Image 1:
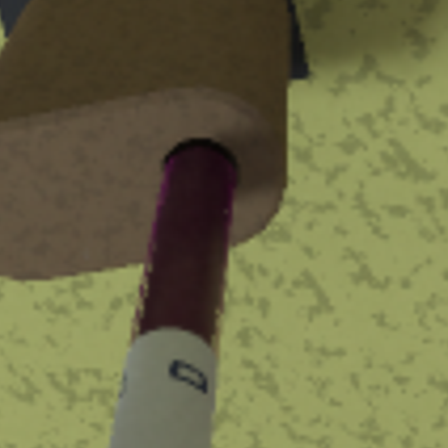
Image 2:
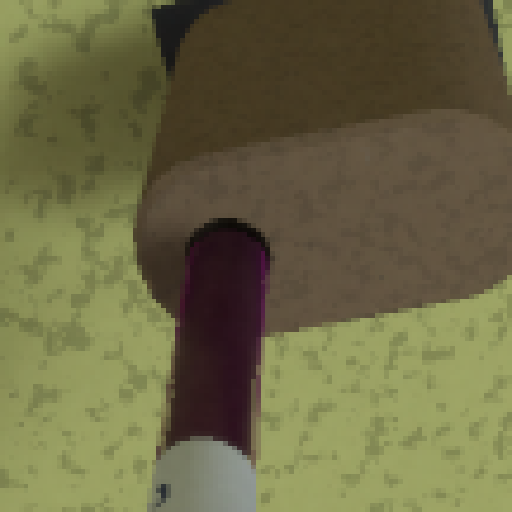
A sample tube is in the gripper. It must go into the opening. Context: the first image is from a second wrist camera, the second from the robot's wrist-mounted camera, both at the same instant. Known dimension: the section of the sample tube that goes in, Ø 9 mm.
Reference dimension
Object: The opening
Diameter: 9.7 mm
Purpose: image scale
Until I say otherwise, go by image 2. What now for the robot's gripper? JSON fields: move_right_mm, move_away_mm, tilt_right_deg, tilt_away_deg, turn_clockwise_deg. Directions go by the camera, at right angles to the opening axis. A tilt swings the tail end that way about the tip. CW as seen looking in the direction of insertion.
{"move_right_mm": -0.1, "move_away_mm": 0.0, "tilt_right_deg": 0, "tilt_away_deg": 0, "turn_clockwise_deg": 0}
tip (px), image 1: [199, 176]
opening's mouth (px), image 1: [200, 172]
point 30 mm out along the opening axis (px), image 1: [181, 303]
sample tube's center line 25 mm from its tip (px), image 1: [183, 282]
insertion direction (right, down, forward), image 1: [-0.02, -0.44, 0.90]
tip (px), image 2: [227, 262]
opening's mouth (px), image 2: [228, 257]
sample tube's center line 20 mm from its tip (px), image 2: [217, 357]
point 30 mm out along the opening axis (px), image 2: [211, 406]
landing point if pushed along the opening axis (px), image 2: [228, 257]
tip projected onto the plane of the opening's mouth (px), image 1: [200, 172]
